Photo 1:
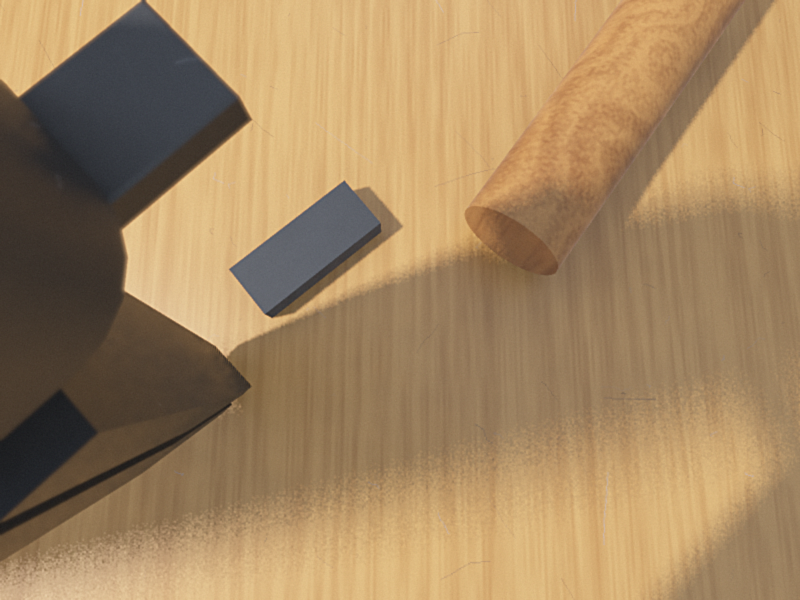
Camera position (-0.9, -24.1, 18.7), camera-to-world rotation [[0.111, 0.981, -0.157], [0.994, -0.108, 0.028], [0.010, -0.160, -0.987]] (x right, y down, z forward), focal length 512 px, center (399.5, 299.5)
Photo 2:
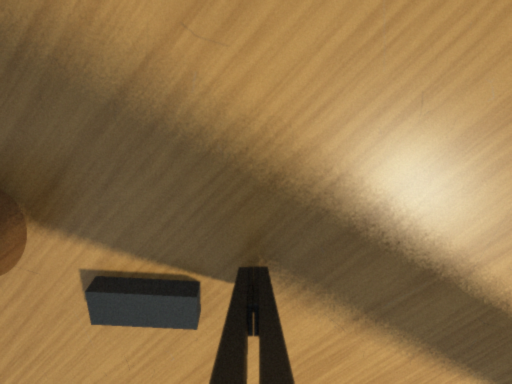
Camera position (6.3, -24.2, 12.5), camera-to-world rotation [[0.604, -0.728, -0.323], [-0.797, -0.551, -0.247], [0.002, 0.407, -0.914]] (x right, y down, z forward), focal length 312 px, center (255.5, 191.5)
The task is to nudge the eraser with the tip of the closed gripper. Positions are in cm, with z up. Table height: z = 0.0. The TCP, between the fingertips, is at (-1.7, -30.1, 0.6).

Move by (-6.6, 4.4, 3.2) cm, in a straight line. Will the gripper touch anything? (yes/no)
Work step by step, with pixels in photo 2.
Path of the gripper's tip: (253, 280) to (74, 380)
Height above the table: 0.6 cm to 3.7 cm
Nothing is in the way.
Answer: no

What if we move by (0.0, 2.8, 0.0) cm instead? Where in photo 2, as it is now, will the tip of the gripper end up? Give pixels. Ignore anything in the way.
(203, 250)

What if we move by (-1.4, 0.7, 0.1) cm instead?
(224, 292)

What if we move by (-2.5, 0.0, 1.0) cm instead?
(221, 328)
